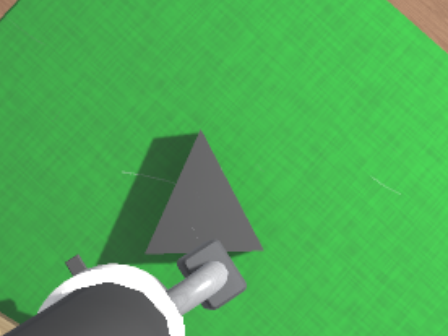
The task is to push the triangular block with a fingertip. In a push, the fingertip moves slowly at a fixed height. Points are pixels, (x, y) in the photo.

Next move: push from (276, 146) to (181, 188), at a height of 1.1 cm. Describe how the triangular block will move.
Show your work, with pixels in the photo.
In the photo, it goes mostly left.
The center of mass is at (202, 211).
The push's line passes above the center of mass.
Pushing left, above the center of mass, turns it counterclockwise.
Answer: It slides, and turns counterclockwise by about 30° (seen from above).
